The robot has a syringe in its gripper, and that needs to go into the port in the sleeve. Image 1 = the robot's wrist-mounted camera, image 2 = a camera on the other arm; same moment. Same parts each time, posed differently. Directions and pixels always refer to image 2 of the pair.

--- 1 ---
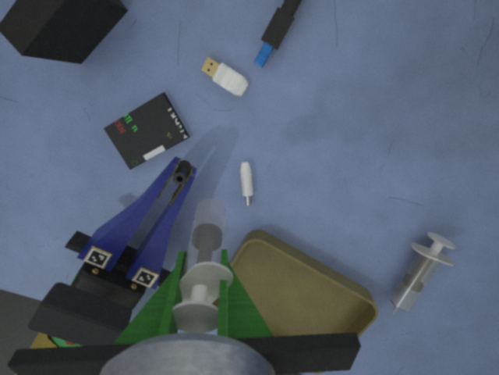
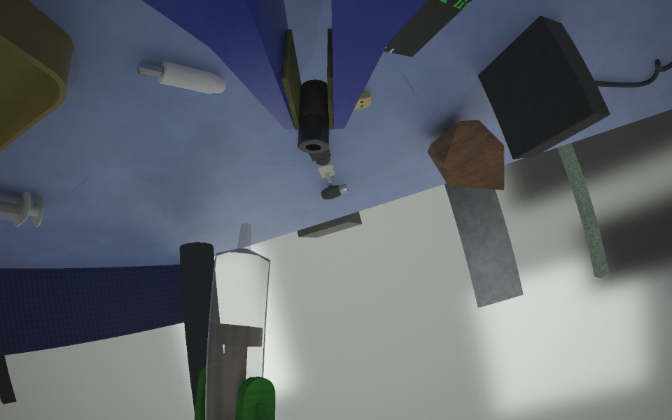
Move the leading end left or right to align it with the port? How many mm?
Right, 21.1 mm
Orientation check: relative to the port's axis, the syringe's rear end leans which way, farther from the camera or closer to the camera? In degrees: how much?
Closer, 4.5 degrees
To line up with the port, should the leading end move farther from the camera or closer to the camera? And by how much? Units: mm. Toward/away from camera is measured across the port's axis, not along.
Closer, 16.1 mm
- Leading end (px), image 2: (246, 224)
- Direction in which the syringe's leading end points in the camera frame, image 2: [0.04, -0.94, 0.33]

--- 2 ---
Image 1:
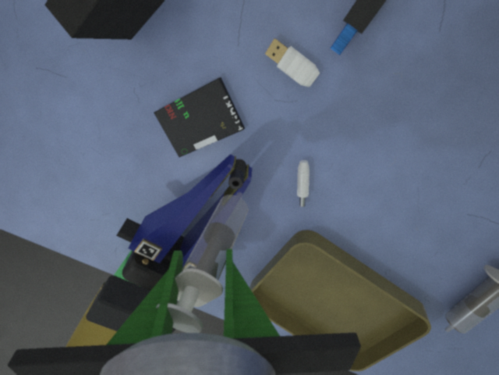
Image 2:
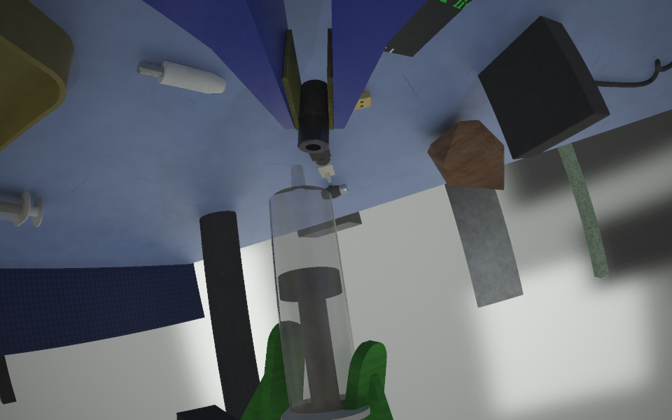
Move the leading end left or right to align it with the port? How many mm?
Right, 5.0 mm
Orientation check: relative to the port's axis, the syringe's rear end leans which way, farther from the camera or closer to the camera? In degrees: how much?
Closer, 10.3 degrees
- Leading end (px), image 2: (296, 167)
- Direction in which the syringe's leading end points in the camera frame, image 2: [-0.14, -0.91, 0.40]

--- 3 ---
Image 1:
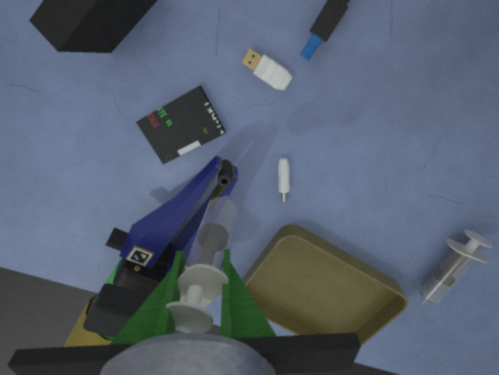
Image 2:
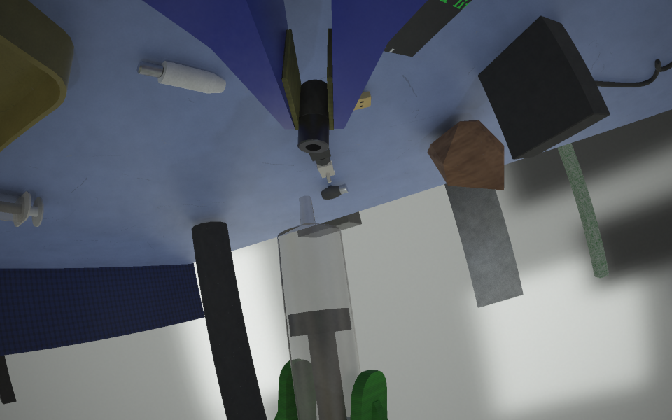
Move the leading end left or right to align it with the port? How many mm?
Right, 2.1 mm
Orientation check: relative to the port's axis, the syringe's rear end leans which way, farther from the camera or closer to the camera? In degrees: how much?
Closer, 6.9 degrees
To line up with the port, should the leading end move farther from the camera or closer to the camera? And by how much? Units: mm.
Farther, 0.1 mm
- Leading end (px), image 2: (305, 198)
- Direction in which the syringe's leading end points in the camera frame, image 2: [-0.13, -0.93, 0.35]

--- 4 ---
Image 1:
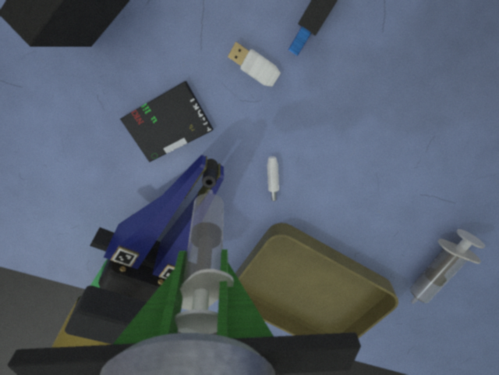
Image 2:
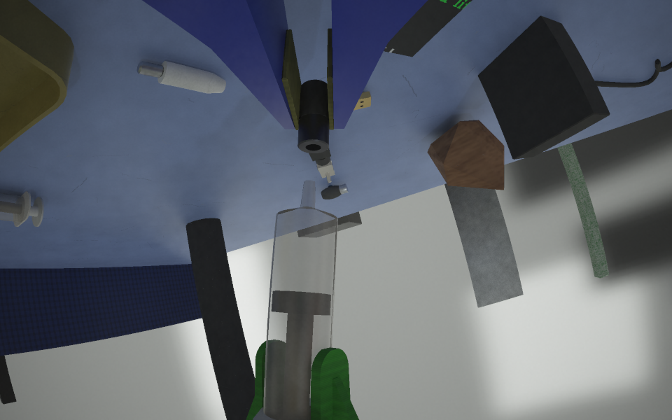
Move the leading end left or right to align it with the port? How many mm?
Right, 0.9 mm
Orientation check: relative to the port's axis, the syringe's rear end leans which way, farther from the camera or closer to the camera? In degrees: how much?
Closer, 3.2 degrees
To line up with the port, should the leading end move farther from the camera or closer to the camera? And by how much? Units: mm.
Closer, 1.5 mm
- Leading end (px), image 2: (309, 182)
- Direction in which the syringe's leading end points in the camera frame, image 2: [0.05, -0.95, 0.30]

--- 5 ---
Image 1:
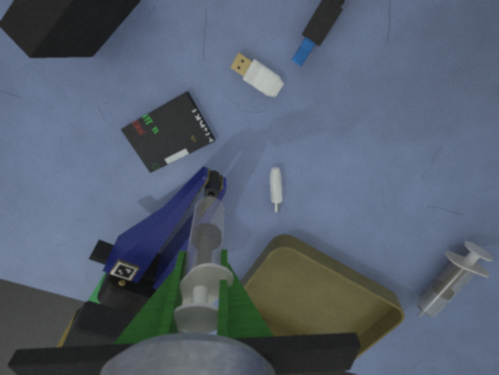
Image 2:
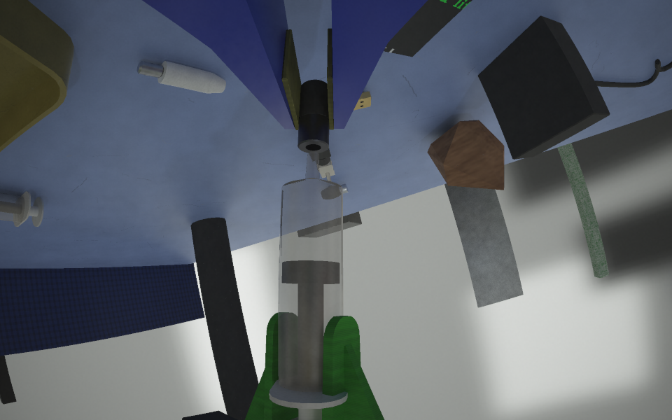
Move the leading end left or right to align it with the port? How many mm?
0.0 mm
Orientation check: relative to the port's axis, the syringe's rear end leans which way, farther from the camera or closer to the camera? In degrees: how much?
0.0 degrees
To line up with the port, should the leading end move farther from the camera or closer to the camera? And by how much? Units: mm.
0.0 mm
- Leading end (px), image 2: (313, 154)
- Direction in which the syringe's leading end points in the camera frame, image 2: [0.00, -0.97, 0.25]
